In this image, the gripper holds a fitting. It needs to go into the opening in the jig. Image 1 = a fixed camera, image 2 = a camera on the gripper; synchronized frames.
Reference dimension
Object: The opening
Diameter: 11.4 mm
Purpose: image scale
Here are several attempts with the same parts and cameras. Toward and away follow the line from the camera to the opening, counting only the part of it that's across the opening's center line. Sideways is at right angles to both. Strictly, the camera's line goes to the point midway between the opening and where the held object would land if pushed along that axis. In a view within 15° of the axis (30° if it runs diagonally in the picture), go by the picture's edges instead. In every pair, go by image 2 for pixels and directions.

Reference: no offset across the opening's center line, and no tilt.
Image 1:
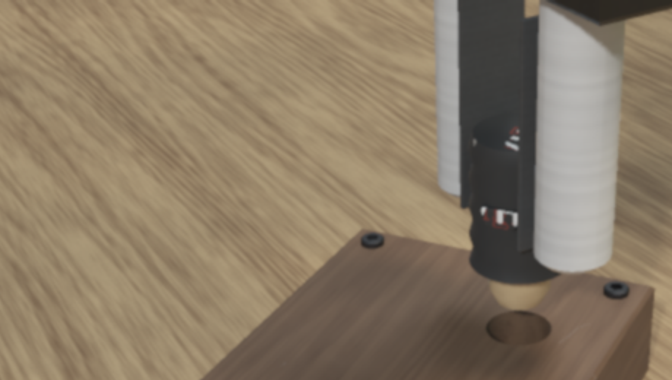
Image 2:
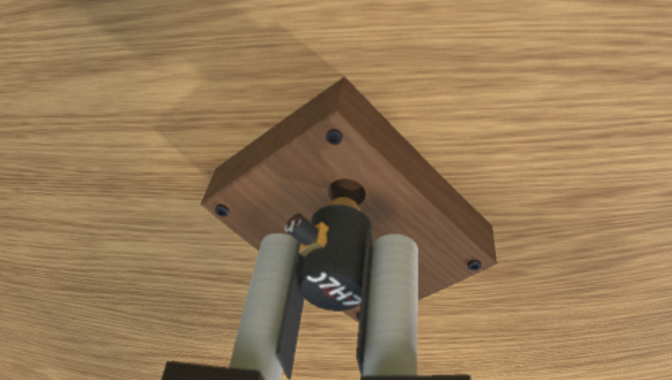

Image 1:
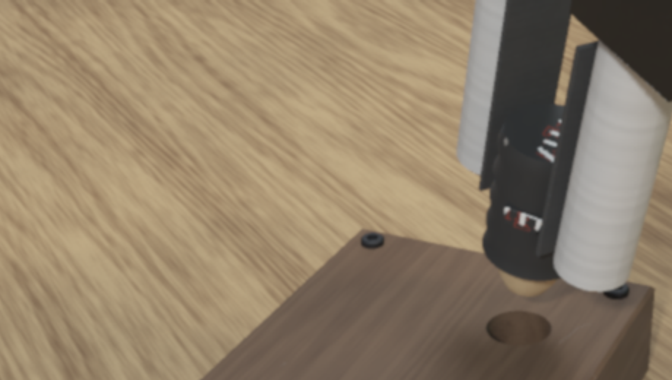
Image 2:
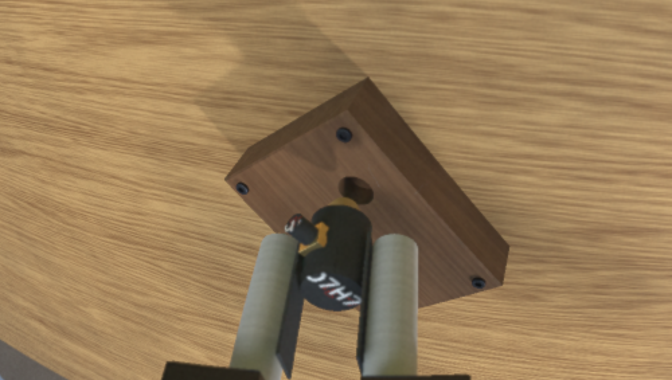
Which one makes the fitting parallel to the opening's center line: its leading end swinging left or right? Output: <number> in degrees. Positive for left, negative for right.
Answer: -12
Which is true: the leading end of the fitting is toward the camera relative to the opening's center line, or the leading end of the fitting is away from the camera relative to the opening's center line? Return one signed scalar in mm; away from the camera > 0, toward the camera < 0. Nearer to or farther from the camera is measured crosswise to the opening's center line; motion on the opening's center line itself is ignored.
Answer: -1.2
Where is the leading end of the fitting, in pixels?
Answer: [344, 207]
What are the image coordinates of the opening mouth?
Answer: [355, 190]
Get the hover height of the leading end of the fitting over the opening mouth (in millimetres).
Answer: 8.8

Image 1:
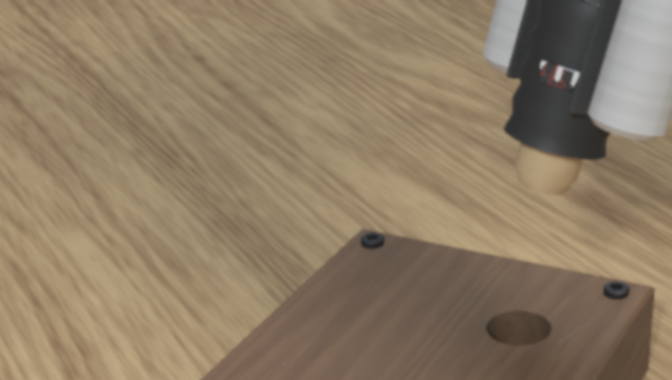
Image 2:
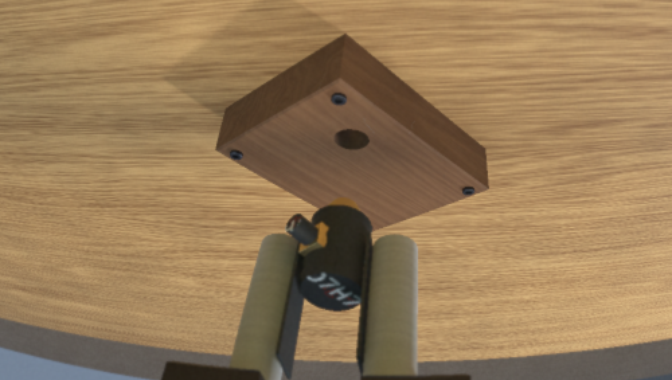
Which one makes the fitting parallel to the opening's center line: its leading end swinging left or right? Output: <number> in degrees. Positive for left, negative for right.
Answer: 3
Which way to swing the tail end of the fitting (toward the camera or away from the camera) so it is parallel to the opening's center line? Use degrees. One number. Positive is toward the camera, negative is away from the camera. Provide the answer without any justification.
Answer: -17
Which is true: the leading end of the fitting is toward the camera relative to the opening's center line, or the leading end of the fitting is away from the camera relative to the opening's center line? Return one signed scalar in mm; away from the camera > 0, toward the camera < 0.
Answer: -3.8
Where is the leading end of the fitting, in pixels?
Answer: [344, 207]
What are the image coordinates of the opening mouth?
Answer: [351, 139]
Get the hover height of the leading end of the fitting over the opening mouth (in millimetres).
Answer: 26.2

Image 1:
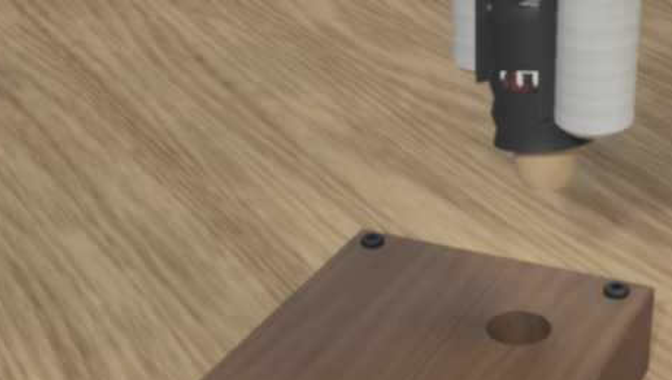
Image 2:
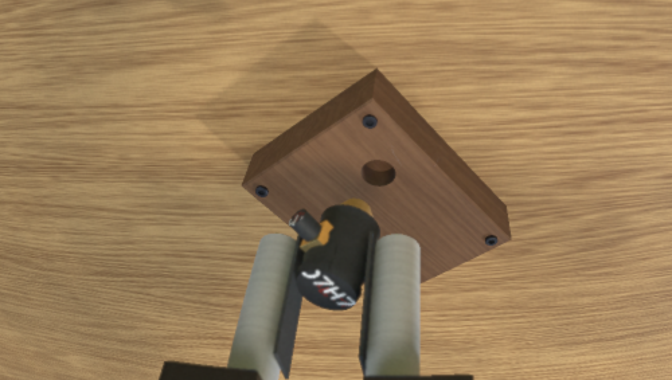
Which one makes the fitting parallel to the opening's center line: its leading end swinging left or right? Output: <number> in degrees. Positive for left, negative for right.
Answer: 10
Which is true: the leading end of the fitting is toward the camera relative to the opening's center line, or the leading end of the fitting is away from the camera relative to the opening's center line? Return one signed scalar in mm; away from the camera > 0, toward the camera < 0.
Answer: -6.8
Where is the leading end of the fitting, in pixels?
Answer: [357, 208]
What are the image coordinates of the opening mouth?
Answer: [378, 173]
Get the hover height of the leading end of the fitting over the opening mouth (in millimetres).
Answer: 24.1
